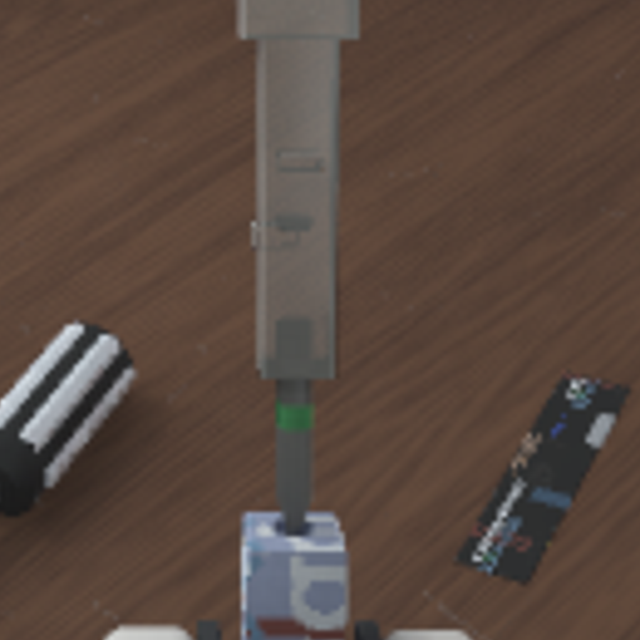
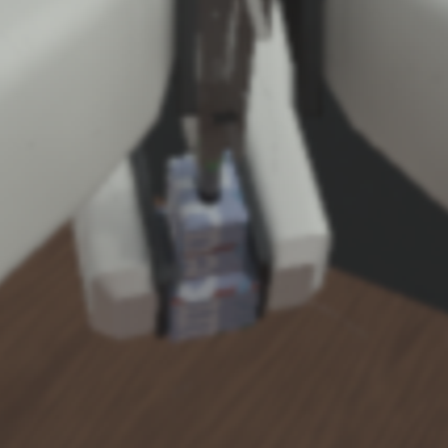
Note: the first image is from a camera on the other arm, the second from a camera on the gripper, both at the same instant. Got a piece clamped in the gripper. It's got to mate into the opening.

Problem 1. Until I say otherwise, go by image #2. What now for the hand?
It's lined up and straight, so push it straight in.
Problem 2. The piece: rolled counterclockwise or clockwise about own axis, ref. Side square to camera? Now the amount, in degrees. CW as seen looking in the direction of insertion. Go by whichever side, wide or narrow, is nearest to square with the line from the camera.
Can't tell exactly from this view: probably between 7.0° counterclockwise and 37.0° counterclockwise. A closer look or another angle would help.
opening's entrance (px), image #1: (293, 527)
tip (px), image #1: (293, 525)
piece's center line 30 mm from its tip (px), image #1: (296, 69)
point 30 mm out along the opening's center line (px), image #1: (300, 71)
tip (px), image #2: (207, 186)
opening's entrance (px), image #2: (207, 188)
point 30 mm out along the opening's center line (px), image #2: (218, 24)
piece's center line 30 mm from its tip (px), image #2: (220, 22)
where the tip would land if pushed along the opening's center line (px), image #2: (207, 187)
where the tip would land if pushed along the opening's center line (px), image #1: (293, 527)
